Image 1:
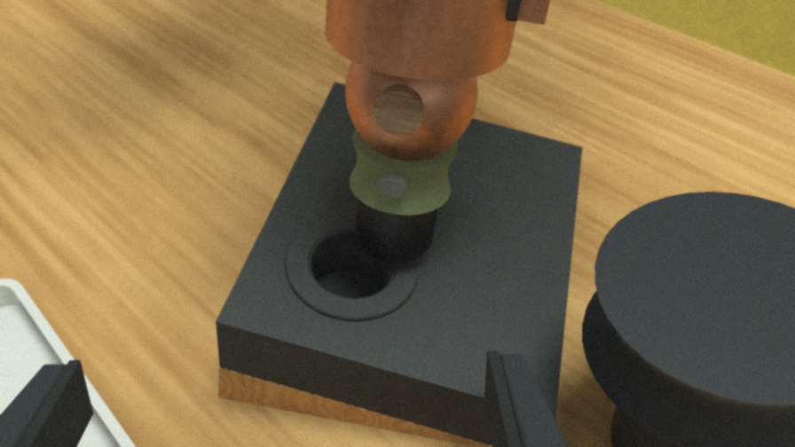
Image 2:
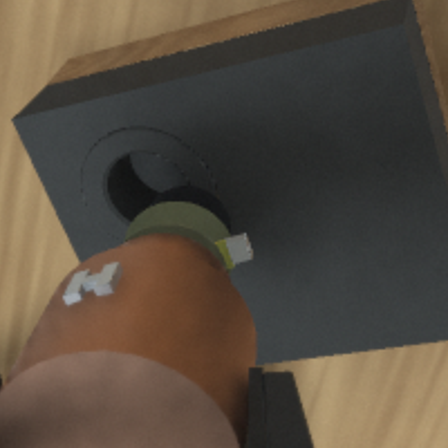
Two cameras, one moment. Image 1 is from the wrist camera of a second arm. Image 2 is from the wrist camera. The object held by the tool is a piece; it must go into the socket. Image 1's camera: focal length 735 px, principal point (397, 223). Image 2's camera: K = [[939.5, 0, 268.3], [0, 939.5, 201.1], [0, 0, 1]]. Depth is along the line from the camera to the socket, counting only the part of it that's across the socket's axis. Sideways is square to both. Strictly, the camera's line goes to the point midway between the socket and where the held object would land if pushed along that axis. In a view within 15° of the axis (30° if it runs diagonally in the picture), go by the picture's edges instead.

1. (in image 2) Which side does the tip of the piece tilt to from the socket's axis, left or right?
Left
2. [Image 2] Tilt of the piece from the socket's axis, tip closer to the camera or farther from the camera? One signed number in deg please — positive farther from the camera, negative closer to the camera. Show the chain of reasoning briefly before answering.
If it were straight, the piece would be seen about 35° from end-on
It's seen about 25° from end-on
Its tail end leans 35 - 25 = 10° closer to the camera, so its tip points farther from the camera
So: 10
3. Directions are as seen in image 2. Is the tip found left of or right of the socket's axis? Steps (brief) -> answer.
Tip at (189, 220), socket at (147, 193)
Gap along the axis ≈ 1.8 mm
Pushed straight in, it lands at (191, 216)
Its miss has a component of 49.5 px right
Scale that way ≈ 4.31 px/mm
Offset = 49.5 / 4.31 = 11.5 mm
So: Right
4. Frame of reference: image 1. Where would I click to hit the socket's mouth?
(352, 262)
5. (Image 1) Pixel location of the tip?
(393, 241)
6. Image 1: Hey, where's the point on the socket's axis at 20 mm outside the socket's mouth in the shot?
(360, 207)
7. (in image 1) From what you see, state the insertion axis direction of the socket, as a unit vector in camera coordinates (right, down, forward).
[-0.14, 0.65, 0.74]
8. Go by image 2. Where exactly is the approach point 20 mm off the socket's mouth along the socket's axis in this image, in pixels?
(118, 238)
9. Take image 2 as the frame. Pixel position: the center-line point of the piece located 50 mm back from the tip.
(154, 330)
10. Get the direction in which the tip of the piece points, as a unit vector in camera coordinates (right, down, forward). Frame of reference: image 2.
[0.05, -0.38, 0.92]
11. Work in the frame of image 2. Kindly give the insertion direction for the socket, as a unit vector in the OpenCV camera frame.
[0.20, -0.49, 0.85]
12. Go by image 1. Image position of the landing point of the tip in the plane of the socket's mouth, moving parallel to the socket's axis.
(392, 246)
